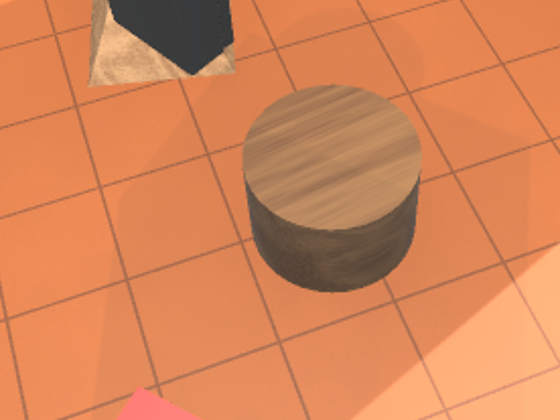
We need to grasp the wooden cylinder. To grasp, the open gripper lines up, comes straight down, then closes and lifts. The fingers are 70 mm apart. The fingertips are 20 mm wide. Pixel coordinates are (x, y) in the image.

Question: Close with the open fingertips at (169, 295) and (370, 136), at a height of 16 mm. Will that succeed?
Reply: No
